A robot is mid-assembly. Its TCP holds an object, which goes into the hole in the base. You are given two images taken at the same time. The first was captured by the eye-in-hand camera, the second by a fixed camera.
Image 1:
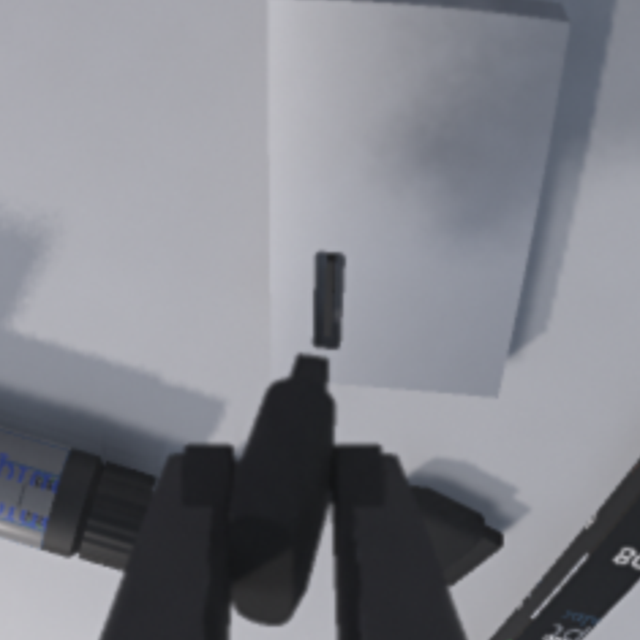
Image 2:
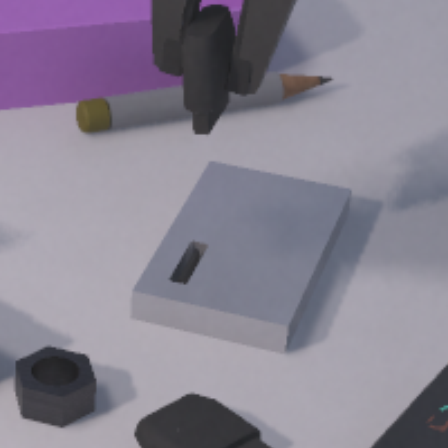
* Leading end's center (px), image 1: (311,412)
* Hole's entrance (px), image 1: (328,302)
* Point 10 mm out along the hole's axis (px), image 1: (324,337)
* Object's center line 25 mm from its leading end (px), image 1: (268,550)
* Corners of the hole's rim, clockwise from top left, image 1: (314,250), (345,252), (340,350), (312,348)
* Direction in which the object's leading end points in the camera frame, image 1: [0.23, -0.74, 0.64]
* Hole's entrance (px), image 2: (189,262)
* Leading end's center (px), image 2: (211,117)
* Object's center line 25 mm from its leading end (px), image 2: (208,33)
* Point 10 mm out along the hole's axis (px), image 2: (191,232)
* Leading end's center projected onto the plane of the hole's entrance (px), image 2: (201,242)
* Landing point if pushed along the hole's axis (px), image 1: (332,250)

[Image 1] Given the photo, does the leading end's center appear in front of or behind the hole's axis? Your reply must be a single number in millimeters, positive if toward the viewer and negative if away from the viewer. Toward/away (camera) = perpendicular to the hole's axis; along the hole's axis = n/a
+11.4

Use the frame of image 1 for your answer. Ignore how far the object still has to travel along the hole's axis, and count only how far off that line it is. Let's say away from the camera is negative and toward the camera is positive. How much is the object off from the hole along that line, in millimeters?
+11.4 mm

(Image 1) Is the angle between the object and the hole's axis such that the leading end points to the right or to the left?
Right

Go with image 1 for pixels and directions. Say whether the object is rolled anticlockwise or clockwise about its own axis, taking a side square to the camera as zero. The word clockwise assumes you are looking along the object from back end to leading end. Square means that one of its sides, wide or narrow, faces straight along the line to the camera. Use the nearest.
Anticlockwise

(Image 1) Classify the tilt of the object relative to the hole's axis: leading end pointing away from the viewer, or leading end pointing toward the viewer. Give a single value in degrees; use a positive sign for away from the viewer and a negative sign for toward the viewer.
0
